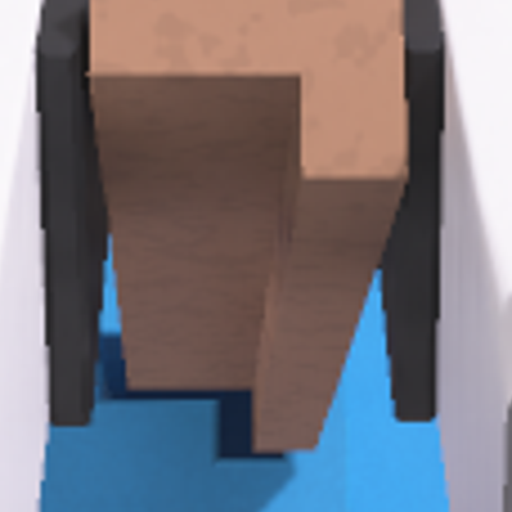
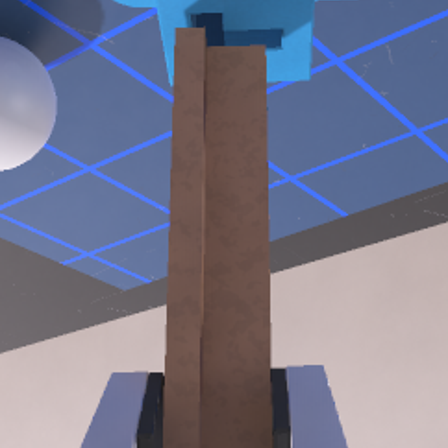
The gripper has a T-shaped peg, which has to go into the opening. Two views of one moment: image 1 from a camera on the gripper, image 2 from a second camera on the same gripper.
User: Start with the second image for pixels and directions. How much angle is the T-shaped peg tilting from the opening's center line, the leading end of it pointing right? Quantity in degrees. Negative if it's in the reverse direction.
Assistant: 1
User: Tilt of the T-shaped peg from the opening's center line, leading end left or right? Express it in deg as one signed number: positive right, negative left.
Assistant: 1
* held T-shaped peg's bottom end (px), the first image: (221, 356)
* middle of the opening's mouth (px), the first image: (188, 365)
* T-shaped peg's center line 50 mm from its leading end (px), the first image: (231, 218)
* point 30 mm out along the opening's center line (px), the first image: (180, 271)
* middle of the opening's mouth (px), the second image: (237, 41)
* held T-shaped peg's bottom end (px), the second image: (222, 55)
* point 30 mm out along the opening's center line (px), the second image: (242, 188)
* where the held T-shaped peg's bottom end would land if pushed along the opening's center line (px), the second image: (222, 42)
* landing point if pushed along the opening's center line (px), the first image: (221, 364)
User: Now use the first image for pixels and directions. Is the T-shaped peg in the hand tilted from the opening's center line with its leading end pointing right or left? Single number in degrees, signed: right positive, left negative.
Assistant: -1
